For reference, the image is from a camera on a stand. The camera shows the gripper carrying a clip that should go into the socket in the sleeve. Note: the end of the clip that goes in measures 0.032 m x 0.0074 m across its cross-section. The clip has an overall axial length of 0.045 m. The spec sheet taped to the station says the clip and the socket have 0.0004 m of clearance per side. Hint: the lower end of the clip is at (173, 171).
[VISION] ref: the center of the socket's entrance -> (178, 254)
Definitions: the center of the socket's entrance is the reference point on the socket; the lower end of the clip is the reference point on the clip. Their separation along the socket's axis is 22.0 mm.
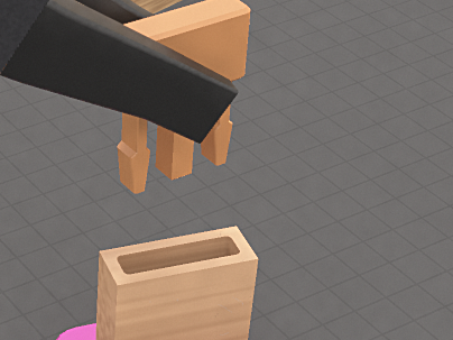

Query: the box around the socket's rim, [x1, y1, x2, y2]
[115, 235, 241, 275]
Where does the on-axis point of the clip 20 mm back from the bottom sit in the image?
(177, 105)
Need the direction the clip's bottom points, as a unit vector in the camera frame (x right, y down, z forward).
[0.02, 0.79, 0.61]
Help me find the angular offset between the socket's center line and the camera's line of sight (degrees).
51.8
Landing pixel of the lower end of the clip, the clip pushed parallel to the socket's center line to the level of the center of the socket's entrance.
(168, 238)
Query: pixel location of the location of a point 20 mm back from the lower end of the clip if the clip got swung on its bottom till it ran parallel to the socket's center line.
(178, 106)
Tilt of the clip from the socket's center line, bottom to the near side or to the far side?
near side
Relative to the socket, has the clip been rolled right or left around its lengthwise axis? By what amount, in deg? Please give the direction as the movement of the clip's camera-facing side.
13.9° right
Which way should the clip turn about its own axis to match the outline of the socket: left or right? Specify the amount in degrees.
13.9° left
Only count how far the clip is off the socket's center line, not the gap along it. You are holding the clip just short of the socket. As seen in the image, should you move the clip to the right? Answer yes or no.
Yes
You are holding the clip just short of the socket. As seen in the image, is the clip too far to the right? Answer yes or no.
No
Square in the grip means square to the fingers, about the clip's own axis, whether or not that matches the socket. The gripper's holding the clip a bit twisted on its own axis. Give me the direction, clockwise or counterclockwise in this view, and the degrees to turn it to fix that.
Clockwise, 13.9°
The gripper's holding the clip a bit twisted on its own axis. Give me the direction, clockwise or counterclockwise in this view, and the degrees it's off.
Counterclockwise, 13.9°
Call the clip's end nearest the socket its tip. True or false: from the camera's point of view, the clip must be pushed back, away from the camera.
False
